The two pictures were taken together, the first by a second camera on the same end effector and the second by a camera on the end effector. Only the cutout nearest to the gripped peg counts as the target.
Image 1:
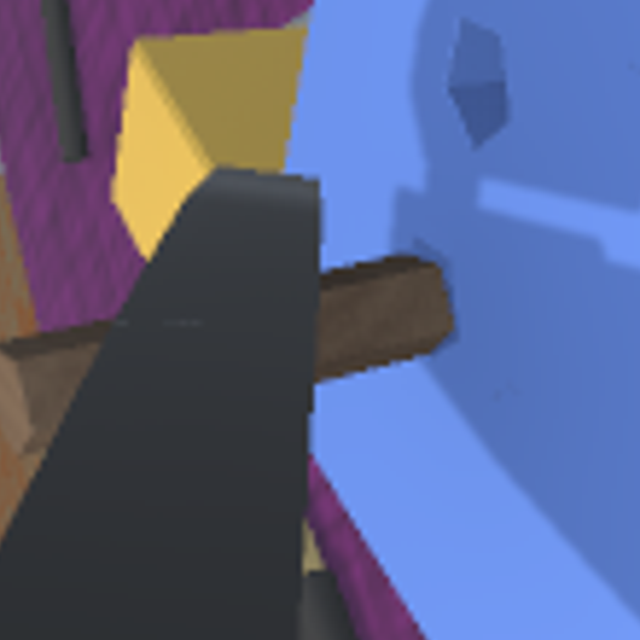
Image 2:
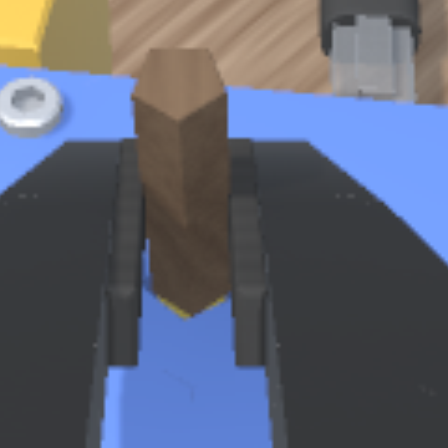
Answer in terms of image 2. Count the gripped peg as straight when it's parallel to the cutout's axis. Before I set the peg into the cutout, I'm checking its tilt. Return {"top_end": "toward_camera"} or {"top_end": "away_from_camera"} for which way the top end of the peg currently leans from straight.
{"top_end": "toward_camera"}

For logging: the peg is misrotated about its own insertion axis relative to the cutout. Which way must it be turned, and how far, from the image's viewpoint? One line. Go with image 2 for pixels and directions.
clockwise 7 degrees

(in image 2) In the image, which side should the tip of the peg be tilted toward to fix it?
Left
